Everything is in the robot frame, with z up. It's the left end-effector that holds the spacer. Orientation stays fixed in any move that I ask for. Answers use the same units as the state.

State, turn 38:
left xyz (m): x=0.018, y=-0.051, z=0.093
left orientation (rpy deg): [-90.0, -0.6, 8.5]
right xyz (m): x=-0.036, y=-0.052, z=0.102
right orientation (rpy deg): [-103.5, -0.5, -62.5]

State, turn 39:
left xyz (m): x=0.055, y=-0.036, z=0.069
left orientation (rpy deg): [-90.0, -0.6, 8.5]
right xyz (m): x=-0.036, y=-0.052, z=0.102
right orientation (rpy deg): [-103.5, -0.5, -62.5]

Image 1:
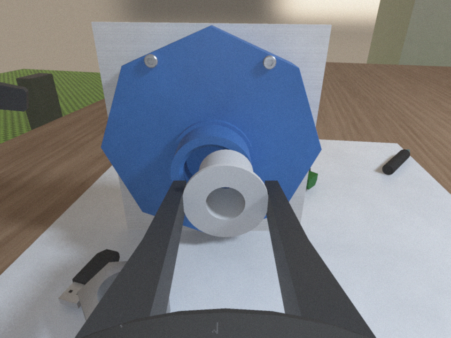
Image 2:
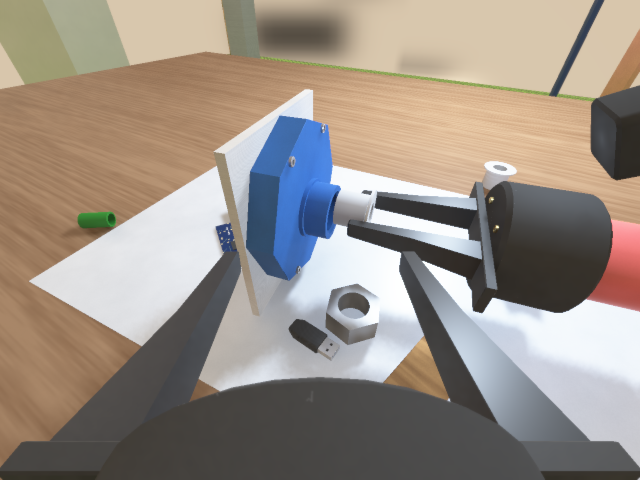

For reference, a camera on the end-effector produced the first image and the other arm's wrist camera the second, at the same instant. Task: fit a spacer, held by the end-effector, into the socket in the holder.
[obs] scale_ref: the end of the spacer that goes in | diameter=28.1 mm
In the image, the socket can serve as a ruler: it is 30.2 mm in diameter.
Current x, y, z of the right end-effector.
x=-0.036, y=-0.052, z=0.102
